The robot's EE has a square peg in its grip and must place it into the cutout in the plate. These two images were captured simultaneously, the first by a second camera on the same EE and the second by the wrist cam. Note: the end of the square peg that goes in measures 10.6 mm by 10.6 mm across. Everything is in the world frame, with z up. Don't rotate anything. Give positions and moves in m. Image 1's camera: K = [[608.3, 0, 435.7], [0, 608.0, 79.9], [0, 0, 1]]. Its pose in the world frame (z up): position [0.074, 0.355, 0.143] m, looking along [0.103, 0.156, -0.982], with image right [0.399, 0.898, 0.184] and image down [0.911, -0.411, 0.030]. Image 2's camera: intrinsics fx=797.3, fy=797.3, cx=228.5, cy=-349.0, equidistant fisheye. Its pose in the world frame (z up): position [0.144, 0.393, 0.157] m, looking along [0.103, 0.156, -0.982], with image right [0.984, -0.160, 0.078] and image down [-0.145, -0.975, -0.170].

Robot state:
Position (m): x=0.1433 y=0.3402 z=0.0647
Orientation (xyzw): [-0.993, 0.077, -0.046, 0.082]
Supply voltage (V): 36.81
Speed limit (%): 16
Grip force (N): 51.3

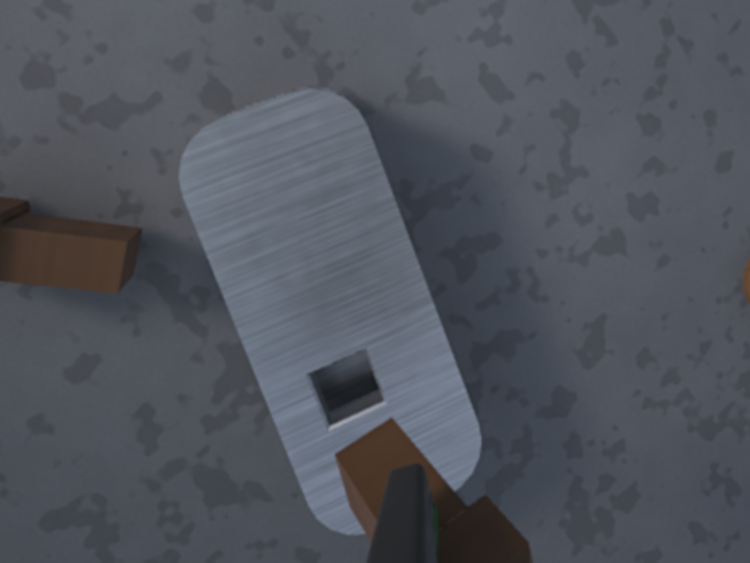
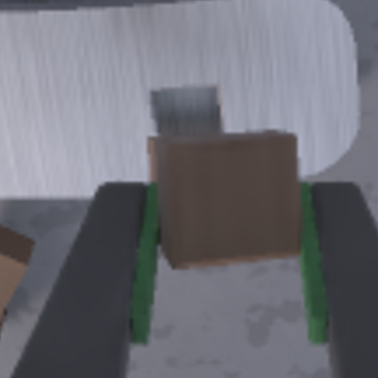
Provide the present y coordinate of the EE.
0.3402 m

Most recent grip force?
51.3 N
